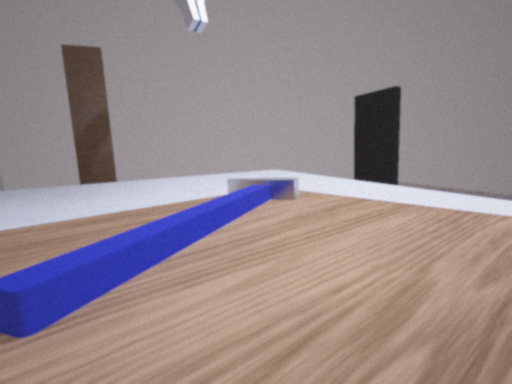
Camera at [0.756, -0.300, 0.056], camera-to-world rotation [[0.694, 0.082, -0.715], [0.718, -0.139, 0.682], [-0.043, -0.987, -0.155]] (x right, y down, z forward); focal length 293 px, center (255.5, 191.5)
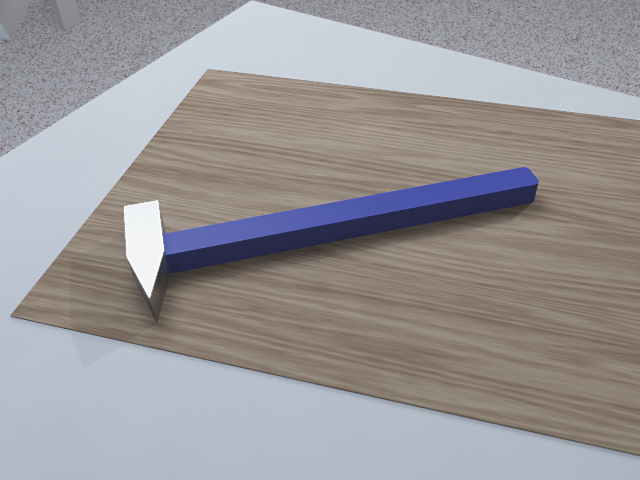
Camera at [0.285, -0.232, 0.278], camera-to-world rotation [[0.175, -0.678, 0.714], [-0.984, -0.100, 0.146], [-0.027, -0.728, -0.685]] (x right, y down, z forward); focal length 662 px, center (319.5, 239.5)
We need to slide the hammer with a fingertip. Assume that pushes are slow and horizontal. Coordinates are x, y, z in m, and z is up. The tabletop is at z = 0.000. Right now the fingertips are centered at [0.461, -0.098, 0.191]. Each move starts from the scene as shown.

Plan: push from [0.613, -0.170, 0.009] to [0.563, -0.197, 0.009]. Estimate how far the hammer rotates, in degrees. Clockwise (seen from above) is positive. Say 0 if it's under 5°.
23

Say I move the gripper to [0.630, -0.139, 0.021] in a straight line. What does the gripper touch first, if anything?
Nothing

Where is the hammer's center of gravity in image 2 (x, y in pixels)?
[183, 245]

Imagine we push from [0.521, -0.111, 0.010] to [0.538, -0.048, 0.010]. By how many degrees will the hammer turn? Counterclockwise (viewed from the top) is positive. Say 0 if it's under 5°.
-45

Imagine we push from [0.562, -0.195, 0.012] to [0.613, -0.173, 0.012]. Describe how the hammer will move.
It slides, and turns counterclockwise by about 25° (seen from above).

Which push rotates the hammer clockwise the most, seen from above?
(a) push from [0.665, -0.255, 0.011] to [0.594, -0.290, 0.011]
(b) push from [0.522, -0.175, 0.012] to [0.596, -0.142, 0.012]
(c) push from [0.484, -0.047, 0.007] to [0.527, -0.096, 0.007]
(a)

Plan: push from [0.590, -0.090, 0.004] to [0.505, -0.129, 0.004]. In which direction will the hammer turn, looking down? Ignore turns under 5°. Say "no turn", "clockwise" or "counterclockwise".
clockwise

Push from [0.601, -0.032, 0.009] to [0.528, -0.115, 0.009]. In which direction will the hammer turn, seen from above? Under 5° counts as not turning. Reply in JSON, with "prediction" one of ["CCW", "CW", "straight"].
{"prediction": "CCW"}
